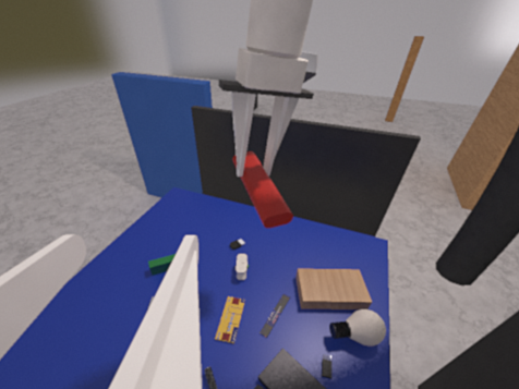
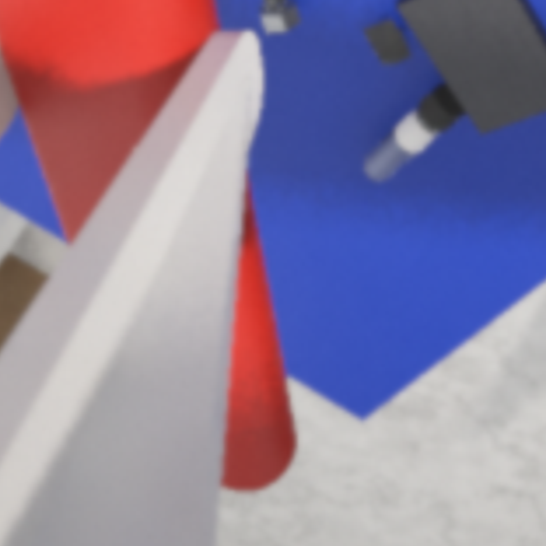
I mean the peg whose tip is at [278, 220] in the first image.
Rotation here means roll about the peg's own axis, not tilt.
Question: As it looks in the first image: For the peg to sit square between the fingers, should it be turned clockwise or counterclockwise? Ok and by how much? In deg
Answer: clockwise, 13°

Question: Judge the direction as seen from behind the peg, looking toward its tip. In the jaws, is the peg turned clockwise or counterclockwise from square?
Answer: clockwise
